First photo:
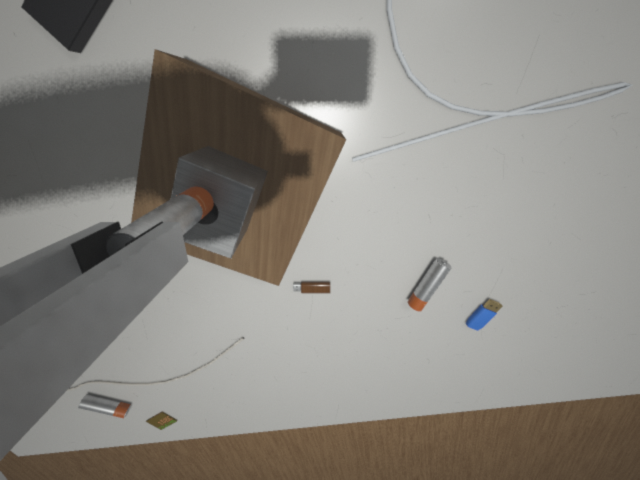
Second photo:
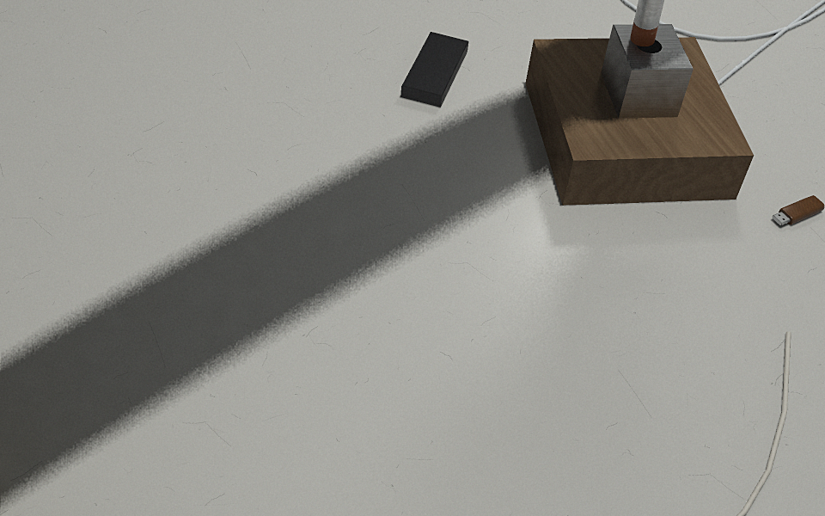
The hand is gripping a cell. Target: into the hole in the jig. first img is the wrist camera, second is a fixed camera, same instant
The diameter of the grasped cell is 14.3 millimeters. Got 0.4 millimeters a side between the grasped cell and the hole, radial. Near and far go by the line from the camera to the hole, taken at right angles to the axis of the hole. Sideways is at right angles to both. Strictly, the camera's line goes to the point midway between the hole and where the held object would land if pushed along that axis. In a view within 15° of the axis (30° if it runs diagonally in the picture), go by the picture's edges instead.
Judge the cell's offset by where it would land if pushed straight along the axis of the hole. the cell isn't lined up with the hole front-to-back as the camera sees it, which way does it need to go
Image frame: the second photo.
forward, toward the camera

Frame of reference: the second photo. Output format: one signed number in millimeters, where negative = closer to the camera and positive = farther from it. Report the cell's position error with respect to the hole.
3.4
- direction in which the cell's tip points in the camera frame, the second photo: [-0.03, 0.66, 0.75]
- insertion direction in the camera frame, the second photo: [-0.07, 0.68, 0.73]
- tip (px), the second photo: (642, 39)
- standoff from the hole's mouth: 0.5 mm
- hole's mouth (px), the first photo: (203, 210)
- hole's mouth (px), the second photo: (649, 45)
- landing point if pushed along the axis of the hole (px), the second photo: (642, 40)
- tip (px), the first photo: (199, 200)
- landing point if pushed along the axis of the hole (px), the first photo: (199, 200)
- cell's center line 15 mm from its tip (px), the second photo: (647, 18)
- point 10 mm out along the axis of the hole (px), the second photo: (653, 31)
